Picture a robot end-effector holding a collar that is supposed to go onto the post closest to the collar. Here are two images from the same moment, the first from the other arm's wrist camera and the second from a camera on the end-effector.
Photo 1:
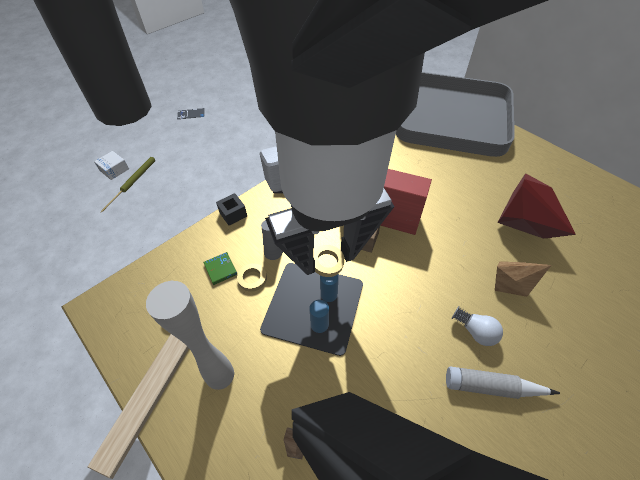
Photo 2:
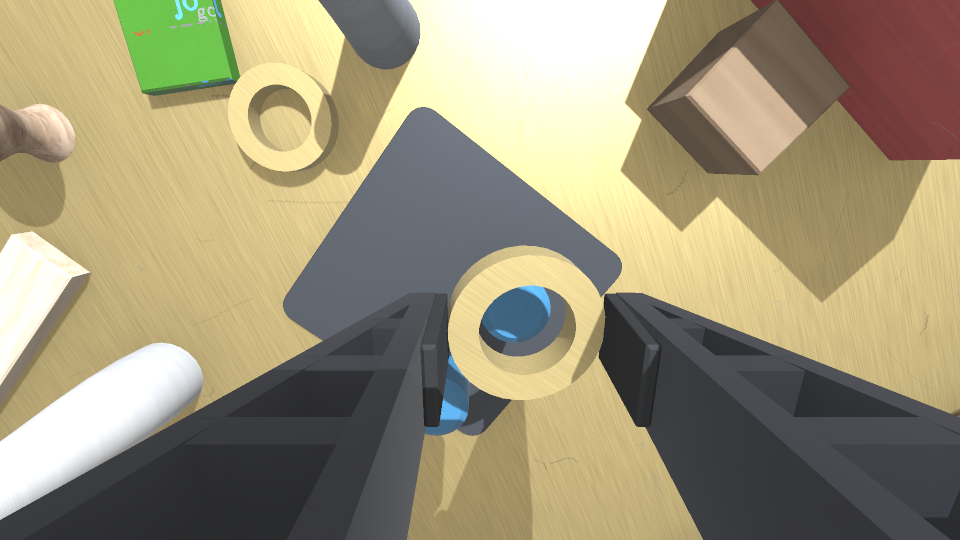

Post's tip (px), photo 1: [329, 275]
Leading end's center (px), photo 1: [327, 262]
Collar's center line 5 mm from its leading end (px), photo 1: [327, 259]
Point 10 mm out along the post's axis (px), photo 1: [329, 269]
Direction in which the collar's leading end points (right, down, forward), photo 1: [-0.10, 0.56, 0.82]
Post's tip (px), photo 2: [515, 312]
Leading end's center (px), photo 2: [521, 316]
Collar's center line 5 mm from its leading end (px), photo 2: [526, 327]
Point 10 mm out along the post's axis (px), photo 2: [519, 329]
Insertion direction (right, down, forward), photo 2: [0.00, -0.24, 0.97]
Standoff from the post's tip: 15 mm
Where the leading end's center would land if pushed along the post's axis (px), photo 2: [514, 293]
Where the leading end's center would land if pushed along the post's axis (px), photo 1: [327, 271]
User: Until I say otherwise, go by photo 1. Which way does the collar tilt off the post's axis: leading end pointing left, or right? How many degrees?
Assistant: Left, 6.3 degrees
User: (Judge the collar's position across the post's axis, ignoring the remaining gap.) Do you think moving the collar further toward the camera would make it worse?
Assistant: No
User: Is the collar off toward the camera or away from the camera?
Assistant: away from the camera
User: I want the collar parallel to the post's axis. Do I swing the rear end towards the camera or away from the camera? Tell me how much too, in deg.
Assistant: Away, 1.8 degrees
